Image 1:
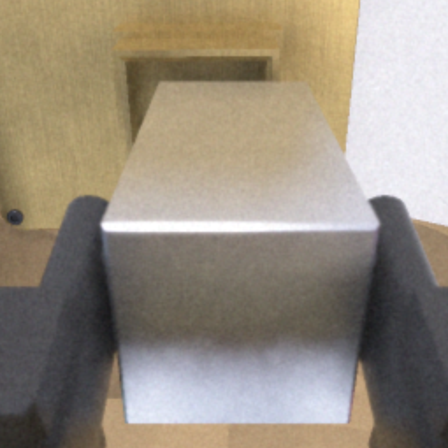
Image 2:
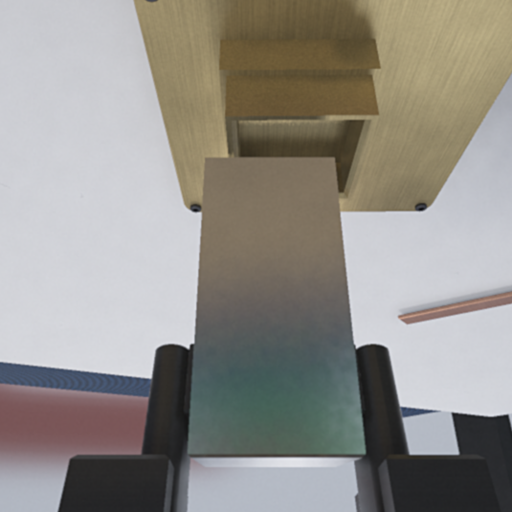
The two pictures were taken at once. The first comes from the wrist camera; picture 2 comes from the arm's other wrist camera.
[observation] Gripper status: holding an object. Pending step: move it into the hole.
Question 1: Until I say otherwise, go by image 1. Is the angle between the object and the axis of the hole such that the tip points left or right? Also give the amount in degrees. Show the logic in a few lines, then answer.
Tip at [232, 151]
50 mm back along its center line: [235, 252]
If it were straight, that would be at [235, 252]
The difference has a component of 0.0 px right
At about 5.82 px/mm, that's 0.0 / 5.82 = 0.0 mm
Its back end leans asin(0.0 / 50) = 0° that way
Final answer: 0°
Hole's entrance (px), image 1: [197, 131]
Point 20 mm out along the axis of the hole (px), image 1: [194, 158]
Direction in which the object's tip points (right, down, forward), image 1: [0.00, -0.49, 0.87]
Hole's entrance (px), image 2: [296, 163]
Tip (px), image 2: [267, 192]
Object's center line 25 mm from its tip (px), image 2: [269, 268]
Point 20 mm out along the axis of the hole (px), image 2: [299, 219]
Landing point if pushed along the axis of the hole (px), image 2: [267, 161]
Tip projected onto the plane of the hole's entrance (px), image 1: [232, 135]
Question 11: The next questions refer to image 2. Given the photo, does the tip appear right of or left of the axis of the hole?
Left
